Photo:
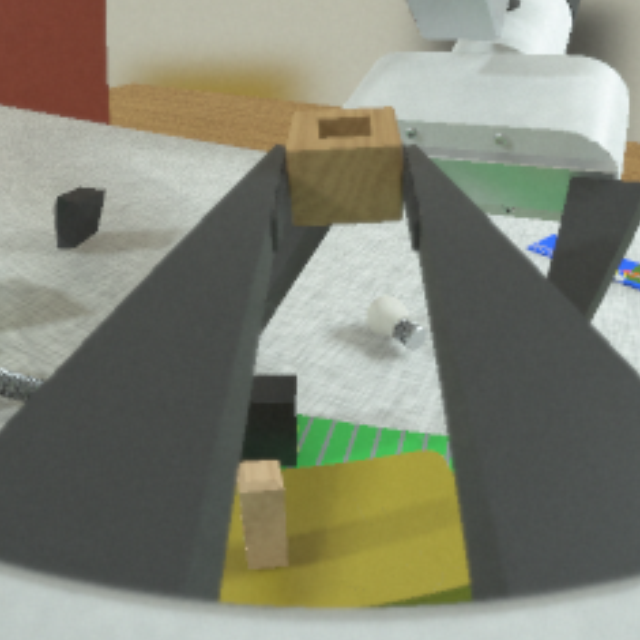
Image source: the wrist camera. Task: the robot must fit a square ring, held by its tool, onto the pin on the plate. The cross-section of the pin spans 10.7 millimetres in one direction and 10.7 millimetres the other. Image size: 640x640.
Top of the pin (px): [258, 470]
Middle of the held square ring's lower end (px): [348, 199]
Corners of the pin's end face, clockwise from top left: [243, 462], [271, 460], [274, 479], [245, 481]
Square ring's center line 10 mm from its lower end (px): [345, 157]

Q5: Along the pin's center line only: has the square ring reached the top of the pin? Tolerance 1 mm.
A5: No
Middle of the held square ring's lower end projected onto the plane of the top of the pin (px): [341, 430]
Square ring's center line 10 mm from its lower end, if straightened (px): [349, 155]

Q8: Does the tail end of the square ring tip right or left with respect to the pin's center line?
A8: Left

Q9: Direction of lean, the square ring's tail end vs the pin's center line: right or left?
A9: Left

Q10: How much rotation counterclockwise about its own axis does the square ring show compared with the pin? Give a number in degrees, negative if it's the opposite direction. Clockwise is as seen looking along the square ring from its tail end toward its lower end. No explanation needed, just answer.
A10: -13

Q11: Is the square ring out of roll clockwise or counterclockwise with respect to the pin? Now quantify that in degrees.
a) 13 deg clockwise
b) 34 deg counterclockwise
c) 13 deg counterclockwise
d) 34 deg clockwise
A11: a

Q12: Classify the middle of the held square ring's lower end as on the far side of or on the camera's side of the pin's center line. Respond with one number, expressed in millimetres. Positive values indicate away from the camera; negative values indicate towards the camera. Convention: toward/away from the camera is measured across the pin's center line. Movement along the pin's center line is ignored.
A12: +15.4

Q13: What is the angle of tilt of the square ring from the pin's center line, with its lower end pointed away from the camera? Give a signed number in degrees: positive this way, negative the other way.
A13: +8

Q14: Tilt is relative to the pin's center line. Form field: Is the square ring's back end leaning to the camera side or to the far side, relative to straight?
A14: The back end leans 8° to the camera side.
